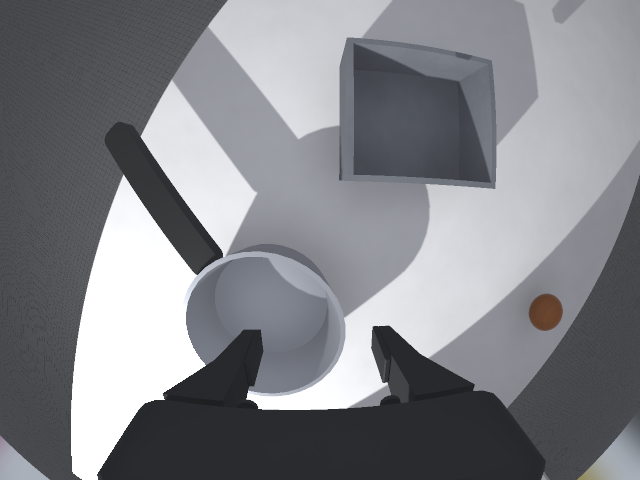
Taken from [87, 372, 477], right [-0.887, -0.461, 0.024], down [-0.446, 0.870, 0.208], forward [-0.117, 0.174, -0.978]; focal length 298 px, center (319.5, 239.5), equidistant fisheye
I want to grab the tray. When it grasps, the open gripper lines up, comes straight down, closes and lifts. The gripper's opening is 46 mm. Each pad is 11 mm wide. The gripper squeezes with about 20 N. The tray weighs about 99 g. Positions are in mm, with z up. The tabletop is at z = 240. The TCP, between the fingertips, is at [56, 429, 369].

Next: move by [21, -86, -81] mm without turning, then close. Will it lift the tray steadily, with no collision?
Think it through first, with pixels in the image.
Open fingertips: [311, 146] and [383, 146]
Their height above the table: 48 mm
Way in: clear.
The fingers overlap it by 6 mm from their tips.
Width at the pads: 3 mm
Once gripped, the pads press on it head-on.
Weight: about 99 g
Center of mass: [412, 120], 57 mm horizontally from the middle of where it's gripped
The pads can hold that.
Answer: Yes
